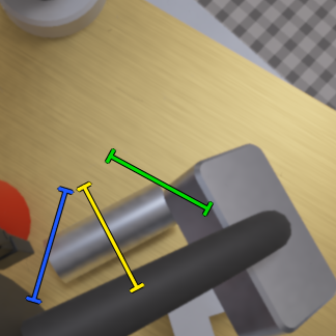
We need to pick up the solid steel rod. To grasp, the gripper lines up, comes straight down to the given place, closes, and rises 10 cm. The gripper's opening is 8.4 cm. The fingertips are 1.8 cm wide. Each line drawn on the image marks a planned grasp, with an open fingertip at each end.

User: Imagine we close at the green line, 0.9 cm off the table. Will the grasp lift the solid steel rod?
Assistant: No
